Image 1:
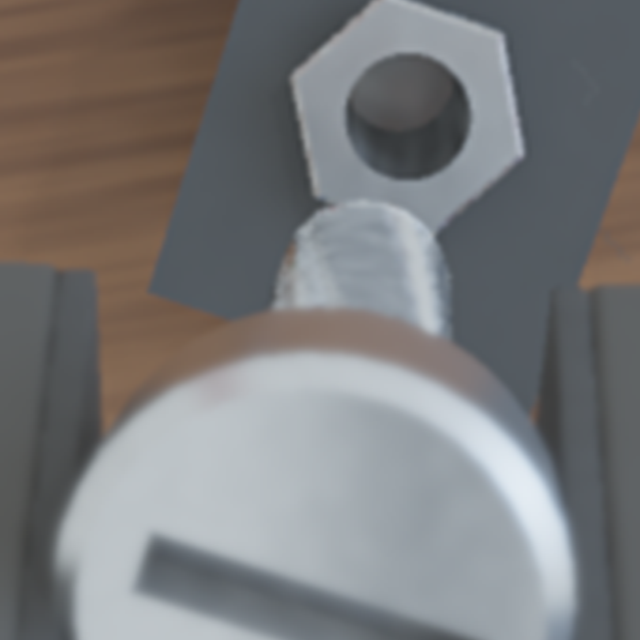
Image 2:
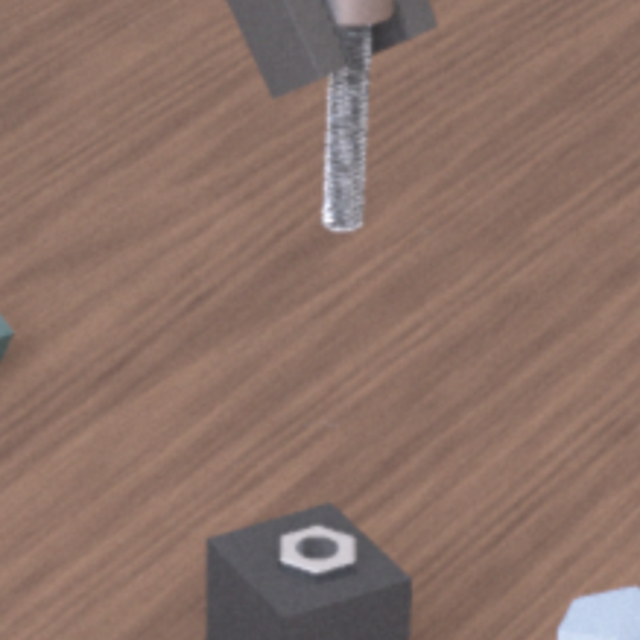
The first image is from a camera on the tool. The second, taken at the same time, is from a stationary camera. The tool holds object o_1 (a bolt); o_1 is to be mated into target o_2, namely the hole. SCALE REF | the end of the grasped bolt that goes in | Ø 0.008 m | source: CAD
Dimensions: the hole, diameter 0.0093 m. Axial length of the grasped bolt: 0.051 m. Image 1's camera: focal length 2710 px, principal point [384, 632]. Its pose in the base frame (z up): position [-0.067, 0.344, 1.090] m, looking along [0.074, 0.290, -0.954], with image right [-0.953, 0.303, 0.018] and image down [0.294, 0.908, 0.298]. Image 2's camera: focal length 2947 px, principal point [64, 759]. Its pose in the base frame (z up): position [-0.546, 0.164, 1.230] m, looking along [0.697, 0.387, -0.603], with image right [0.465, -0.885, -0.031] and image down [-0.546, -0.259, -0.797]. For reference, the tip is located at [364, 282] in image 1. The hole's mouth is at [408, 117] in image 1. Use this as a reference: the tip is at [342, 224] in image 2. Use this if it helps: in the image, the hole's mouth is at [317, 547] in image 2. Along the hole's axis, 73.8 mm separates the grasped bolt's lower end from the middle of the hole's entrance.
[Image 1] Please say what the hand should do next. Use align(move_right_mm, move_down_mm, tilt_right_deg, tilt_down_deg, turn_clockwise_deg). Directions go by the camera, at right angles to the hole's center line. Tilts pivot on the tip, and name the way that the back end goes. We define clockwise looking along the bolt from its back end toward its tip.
align(4.0, 0.9, 2, -1, 0)
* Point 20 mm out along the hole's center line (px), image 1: [416, 152]
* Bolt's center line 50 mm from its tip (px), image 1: [313, 606]
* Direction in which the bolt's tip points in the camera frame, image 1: [0.02, -0.31, 0.95]
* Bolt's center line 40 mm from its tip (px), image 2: [351, 27]
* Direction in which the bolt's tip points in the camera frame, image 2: [0.01, 0.82, 0.57]
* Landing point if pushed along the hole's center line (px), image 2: [333, 541]
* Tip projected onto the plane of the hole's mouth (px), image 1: [353, 104]
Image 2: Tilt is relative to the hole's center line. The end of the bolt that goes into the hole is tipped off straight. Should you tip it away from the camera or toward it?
away
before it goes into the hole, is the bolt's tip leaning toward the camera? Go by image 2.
yes
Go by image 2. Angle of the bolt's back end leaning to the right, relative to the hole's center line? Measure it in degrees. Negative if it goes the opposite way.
+1
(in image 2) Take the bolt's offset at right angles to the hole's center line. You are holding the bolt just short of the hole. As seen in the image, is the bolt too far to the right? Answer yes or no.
Yes
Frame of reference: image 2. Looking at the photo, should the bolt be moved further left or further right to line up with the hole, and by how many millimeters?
Further left, 3 mm
